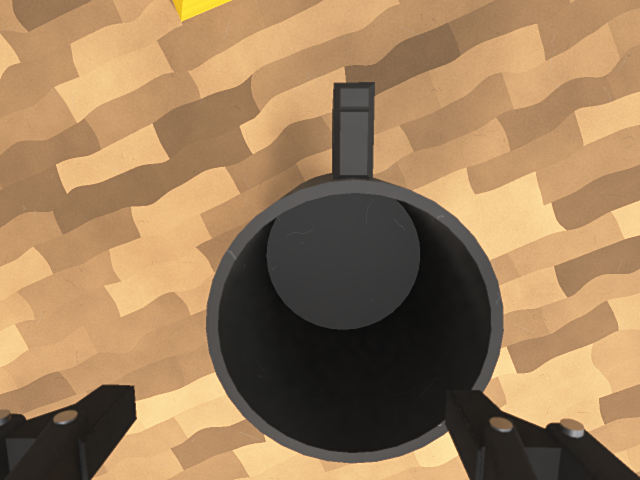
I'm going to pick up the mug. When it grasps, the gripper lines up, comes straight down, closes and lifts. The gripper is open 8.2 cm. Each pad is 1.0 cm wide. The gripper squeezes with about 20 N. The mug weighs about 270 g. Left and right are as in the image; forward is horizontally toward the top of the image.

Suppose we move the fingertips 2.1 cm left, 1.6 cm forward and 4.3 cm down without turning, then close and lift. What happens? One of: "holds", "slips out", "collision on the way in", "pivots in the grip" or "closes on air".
holds
